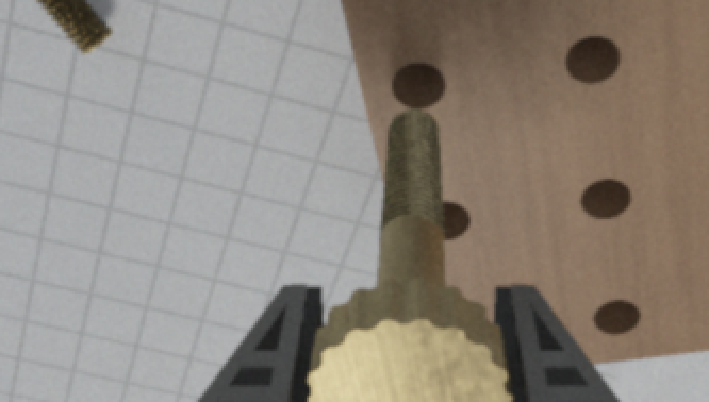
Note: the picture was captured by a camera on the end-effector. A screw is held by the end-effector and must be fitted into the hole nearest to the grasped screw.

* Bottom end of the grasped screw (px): (413, 131)
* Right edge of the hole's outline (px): (445, 85)
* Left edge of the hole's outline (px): (391, 86)
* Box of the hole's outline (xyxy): [391, 62, 445, 108]
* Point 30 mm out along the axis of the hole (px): (420, 164)
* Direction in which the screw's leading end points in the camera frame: [0.02, -0.33, 0.94]
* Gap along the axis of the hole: 10.3 mm
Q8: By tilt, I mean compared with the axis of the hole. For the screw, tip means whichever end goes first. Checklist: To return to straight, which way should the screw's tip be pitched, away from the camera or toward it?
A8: The tip should be pitched 6° toward the camera.
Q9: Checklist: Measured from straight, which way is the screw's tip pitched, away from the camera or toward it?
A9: The tip is pitched 6° away from the camera.
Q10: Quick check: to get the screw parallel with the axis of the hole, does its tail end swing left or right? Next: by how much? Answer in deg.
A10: 1° right
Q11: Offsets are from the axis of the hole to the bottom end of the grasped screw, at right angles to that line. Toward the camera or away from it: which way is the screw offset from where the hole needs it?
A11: Away
